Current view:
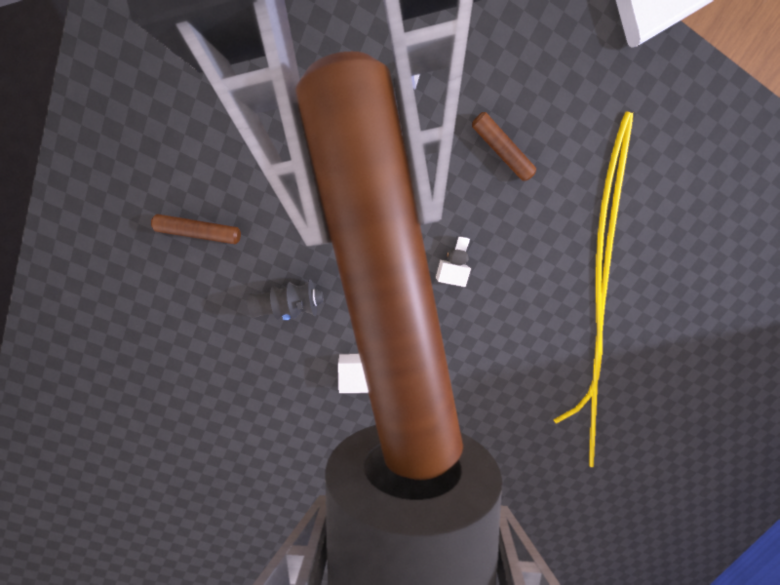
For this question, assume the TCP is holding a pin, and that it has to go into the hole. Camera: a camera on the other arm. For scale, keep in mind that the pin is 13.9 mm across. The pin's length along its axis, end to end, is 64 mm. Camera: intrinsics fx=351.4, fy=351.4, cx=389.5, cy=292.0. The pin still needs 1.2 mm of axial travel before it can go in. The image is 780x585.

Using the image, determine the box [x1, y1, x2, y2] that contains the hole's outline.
[363, 437, 461, 500]
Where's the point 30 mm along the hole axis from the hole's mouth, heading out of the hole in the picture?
x=415, y=298
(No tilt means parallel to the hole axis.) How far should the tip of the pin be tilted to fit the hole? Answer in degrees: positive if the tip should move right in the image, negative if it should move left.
-12°
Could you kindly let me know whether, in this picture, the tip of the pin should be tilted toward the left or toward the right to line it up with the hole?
The tip should be tilted toward the left.
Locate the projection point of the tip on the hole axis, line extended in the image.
x=412, y=458
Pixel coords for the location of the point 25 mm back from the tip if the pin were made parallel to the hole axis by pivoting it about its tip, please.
x=428, y=320
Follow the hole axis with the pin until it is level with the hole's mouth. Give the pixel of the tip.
x=424, y=465
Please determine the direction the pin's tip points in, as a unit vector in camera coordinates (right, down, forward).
[0.21, 0.96, 0.18]
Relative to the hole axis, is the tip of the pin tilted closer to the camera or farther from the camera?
Farther
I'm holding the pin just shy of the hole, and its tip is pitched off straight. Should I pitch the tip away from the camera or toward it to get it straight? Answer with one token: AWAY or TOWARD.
TOWARD
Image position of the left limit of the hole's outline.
x=364, y=461
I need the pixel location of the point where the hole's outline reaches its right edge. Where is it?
x=461, y=467
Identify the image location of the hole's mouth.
x=412, y=464
